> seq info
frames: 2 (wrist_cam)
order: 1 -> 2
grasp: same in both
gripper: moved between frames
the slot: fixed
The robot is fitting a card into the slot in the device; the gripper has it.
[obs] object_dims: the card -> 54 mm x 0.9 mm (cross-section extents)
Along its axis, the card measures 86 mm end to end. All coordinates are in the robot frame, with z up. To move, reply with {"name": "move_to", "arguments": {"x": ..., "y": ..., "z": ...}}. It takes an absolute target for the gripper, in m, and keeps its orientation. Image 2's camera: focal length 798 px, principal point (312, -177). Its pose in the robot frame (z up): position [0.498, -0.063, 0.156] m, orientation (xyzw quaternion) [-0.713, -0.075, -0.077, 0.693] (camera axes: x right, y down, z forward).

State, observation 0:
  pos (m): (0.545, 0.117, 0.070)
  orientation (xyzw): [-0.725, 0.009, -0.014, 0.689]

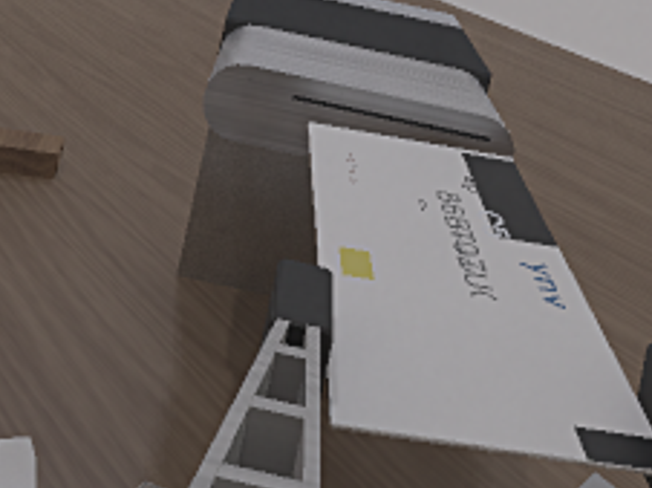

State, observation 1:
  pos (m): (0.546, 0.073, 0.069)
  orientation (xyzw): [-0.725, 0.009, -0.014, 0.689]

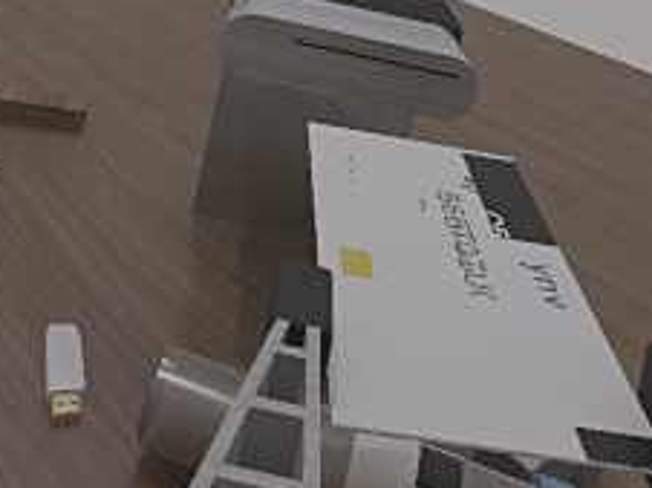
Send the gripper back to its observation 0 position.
{"name": "move_to", "arguments": {"x": 0.545, "y": 0.117, "z": 0.070}}
